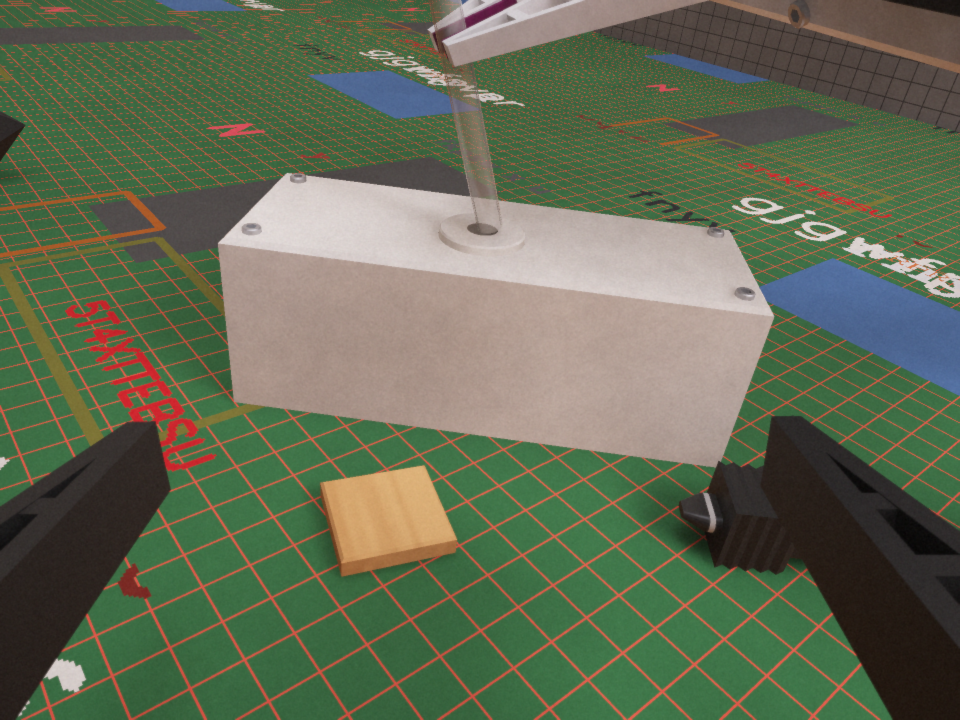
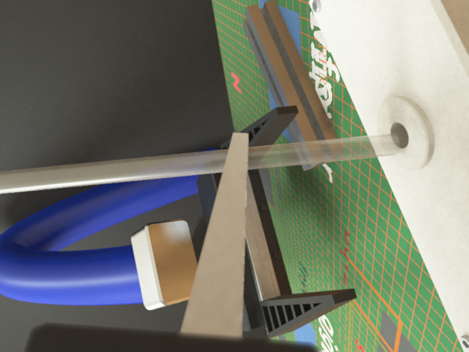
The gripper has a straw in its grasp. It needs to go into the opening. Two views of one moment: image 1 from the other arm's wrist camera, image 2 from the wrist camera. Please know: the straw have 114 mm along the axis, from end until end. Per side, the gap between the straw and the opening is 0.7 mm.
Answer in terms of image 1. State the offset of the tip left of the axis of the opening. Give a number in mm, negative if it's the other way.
-2
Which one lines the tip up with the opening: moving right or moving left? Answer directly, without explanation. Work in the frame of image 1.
Left
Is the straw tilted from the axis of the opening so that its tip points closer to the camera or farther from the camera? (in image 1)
Farther
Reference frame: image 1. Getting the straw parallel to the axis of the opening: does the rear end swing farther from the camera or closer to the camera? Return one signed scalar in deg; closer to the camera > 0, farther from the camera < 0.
-9.9
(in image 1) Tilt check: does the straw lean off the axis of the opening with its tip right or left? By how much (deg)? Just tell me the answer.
Right, 15.6°
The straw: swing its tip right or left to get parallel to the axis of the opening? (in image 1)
Left
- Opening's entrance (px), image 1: (482, 229)
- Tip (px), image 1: (490, 226)
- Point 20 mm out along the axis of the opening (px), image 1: (492, 143)
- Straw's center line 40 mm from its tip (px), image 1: (454, 49)
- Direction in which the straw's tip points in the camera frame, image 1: [0.18, 0.73, 0.66]
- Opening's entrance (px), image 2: (399, 135)
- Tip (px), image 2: (395, 144)
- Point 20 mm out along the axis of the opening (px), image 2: (332, 158)
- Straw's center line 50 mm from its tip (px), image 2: (208, 162)
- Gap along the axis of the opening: 1 mm
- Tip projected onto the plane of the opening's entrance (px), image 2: (399, 142)
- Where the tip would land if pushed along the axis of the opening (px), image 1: (489, 232)
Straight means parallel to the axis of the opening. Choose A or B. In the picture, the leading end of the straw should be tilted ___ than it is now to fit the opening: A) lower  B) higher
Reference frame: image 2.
B
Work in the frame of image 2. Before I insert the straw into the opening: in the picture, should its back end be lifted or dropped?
Dropped
